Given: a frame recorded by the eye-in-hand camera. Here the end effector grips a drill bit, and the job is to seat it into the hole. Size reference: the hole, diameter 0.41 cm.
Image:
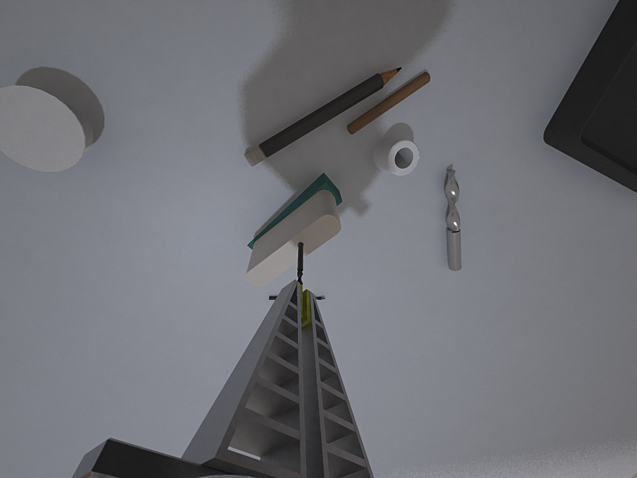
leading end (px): [300, 246]
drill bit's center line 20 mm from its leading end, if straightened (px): [300, 265]

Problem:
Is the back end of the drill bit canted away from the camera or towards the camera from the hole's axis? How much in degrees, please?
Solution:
0°

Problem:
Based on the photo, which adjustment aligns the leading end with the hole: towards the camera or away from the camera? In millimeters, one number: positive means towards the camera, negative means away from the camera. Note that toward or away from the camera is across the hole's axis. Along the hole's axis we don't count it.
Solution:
-0.1
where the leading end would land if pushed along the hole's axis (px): [300, 244]

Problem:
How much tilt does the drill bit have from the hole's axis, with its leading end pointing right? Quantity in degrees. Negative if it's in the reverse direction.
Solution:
0
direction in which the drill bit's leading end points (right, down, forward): [-0.05, -0.55, 0.83]
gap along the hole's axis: 2.4 mm
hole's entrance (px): [300, 244]
